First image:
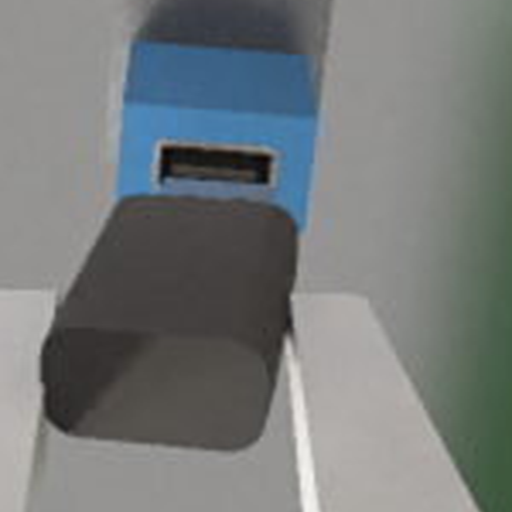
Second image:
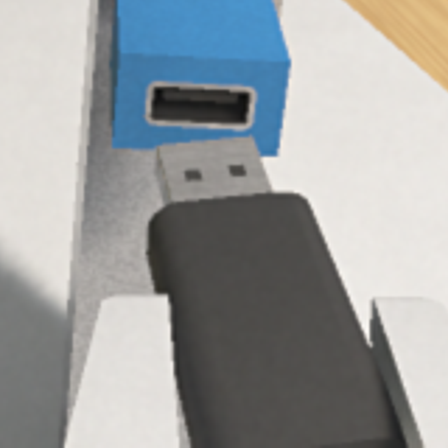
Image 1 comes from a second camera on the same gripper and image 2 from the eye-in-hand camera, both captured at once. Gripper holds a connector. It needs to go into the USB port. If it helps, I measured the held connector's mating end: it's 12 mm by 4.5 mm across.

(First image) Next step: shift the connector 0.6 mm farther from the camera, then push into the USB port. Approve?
Not yet. Swing the connector's back end 7.7° right and 5.5° farther from the camera, pivoting on its tip. Twist it 3.9° clockwise, as seen from its back end. Then make that move, and slide it straight in.

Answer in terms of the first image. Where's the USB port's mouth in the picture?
[214, 169]

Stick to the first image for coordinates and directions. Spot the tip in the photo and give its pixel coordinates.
[219, 200]

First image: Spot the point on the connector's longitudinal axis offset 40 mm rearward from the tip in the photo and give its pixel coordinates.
[156, 378]

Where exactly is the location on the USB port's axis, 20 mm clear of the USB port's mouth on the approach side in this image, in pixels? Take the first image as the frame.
[216, 254]

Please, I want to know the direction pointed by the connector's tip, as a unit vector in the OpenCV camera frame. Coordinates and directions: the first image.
[0.15, -0.32, 0.94]

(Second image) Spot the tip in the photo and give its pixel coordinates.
[203, 153]

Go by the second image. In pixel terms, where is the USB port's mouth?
[200, 105]

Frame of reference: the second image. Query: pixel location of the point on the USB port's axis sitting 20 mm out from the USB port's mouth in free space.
[216, 210]

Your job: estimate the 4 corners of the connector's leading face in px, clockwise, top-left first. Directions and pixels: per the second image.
[155, 144], [252, 134], [250, 163], [154, 172]

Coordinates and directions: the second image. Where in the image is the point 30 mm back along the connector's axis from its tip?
[272, 367]

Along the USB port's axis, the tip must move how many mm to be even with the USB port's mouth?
9.1 mm

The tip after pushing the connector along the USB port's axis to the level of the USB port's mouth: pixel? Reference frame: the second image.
[197, 109]

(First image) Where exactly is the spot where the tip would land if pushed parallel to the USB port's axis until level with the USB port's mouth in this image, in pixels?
[218, 164]
